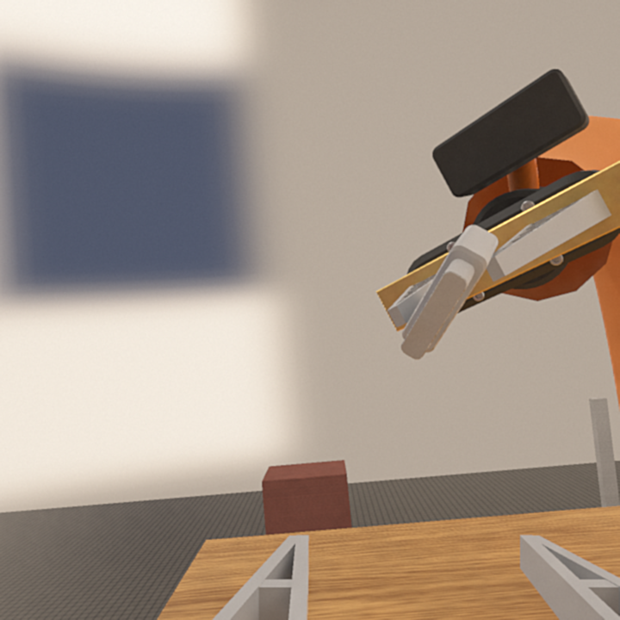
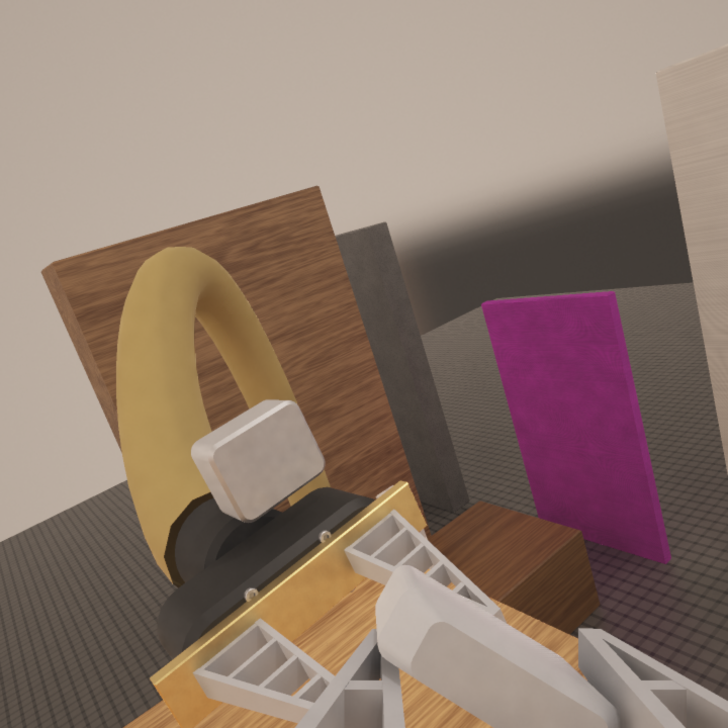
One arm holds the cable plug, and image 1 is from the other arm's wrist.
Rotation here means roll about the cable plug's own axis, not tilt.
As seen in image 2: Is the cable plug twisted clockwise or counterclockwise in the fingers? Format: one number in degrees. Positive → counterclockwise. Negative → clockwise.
-30.5
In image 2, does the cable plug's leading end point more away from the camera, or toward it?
Away
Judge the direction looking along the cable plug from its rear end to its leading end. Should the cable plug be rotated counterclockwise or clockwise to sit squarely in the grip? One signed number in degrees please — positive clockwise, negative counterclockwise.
-30.5
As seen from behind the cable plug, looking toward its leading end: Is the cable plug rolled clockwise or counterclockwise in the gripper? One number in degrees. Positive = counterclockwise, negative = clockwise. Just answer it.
-30.5
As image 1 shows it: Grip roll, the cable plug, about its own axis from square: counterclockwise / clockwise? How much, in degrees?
30.5° counterclockwise
